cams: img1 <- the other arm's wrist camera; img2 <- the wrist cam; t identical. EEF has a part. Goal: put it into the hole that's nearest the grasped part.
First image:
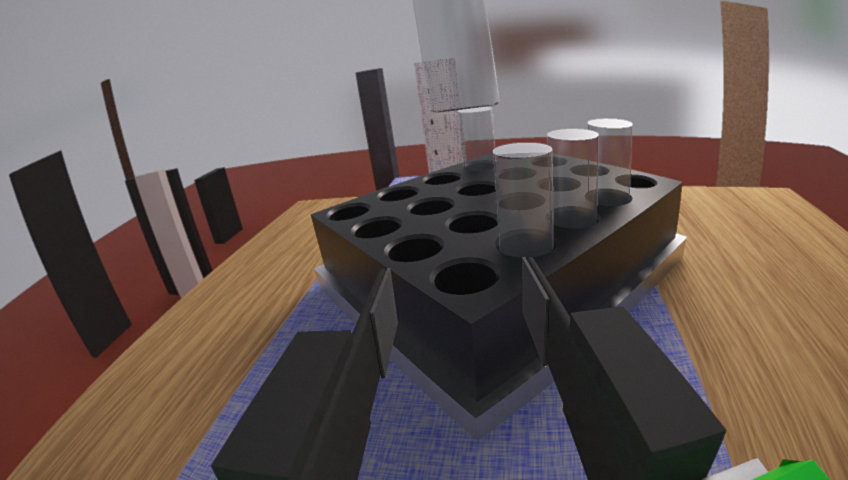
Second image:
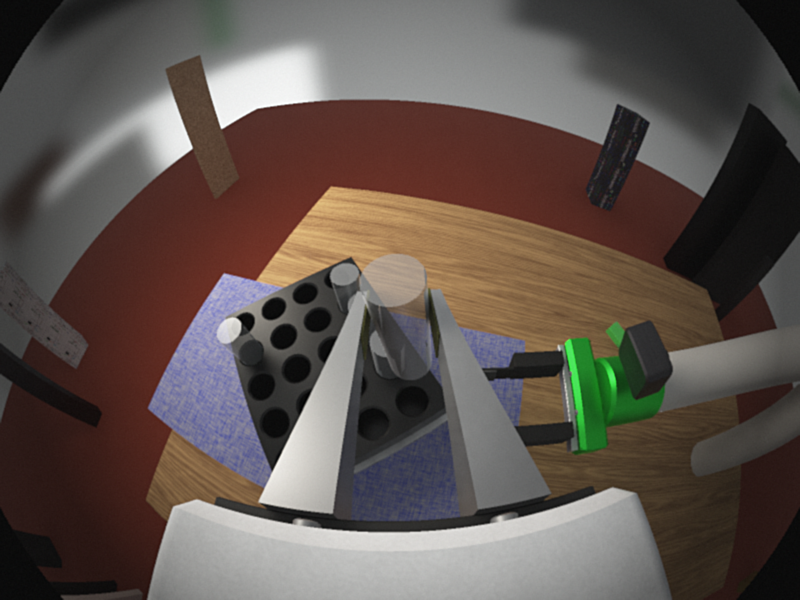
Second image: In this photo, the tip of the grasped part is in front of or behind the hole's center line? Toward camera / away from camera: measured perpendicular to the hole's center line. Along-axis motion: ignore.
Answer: behind
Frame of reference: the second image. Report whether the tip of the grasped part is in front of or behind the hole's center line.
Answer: behind
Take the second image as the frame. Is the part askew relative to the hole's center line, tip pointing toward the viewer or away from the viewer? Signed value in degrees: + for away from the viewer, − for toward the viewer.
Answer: 1
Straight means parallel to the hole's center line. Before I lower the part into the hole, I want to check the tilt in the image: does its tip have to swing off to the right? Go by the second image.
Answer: No
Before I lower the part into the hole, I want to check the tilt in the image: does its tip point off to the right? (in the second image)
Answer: Yes
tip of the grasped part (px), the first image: (464, 108)
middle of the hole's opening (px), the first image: (464, 274)
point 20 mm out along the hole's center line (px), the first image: (460, 233)
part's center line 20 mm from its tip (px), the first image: (457, 57)
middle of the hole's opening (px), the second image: (413, 400)
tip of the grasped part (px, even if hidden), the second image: (411, 361)
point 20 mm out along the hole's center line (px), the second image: (413, 393)
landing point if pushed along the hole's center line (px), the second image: (409, 392)
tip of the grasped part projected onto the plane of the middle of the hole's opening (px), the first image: (480, 268)
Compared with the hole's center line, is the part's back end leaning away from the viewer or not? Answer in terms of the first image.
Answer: yes
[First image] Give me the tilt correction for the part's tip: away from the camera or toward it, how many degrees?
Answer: Away from the camera, 6°
